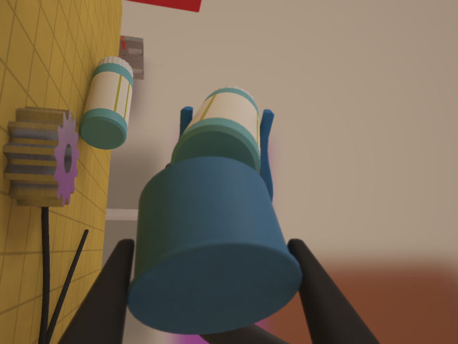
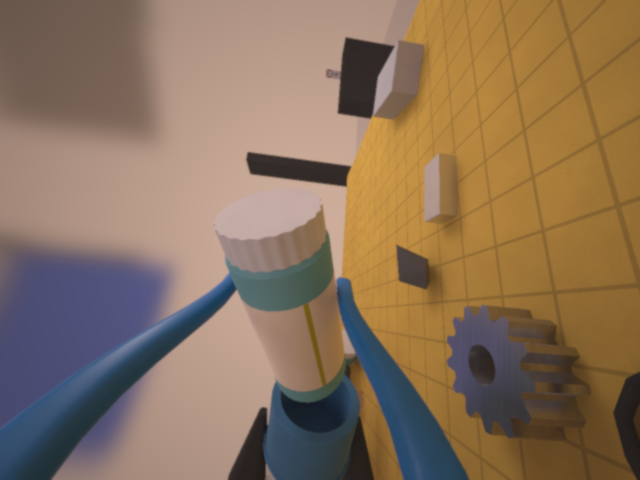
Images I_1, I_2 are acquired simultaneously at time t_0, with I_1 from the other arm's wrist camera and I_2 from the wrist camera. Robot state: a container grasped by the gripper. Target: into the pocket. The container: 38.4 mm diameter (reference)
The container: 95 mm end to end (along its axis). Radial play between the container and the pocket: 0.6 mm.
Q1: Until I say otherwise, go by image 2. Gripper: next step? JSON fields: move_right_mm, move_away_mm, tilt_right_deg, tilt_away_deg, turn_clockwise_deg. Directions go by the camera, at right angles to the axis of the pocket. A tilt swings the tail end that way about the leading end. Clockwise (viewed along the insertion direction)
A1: {"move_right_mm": 5.9, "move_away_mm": -2.2, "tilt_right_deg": 13, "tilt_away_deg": 17, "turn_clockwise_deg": 0}
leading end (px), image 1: (214, 170)
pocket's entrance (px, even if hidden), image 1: (204, 206)
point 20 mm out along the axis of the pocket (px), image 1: (200, 171)
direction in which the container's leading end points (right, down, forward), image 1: [-0.08, 0.43, -0.90]
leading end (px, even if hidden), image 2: (310, 365)
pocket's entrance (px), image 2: (316, 395)
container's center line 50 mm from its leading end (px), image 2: (293, 302)
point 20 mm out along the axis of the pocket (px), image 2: (321, 367)
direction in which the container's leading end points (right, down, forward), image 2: [0.13, 0.83, 0.55]
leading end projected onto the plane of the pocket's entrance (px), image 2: (306, 389)
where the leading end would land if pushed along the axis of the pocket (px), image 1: (220, 200)
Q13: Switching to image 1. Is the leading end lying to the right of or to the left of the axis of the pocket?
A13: right
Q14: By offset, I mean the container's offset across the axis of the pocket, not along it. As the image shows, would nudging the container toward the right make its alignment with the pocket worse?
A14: Yes
